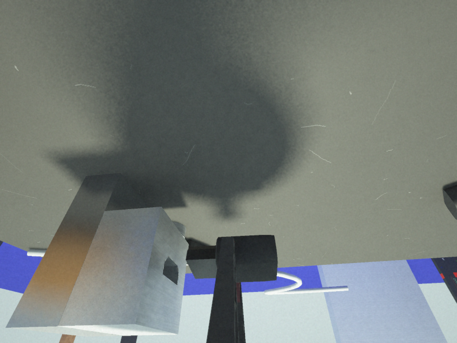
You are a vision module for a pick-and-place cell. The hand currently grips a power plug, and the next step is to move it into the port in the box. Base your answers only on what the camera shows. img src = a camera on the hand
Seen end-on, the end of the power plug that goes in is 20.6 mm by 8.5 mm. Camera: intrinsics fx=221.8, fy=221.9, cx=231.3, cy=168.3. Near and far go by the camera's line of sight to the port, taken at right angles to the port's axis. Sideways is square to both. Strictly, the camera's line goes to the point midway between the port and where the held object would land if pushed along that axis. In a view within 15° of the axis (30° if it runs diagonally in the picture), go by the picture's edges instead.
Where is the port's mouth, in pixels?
[171, 270]

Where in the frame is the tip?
[191, 261]

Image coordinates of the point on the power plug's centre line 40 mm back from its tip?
[270, 258]

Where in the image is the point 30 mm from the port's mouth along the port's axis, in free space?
[230, 267]

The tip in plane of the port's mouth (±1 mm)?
No

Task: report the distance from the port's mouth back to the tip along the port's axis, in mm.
10.1 mm

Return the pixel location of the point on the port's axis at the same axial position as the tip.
[191, 269]

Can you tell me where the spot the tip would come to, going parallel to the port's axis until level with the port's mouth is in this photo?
[172, 262]

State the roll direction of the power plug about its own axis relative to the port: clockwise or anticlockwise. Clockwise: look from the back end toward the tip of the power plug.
Clockwise

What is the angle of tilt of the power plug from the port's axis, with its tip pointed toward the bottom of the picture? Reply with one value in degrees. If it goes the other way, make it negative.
-1

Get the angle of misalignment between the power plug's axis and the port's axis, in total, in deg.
1 degree
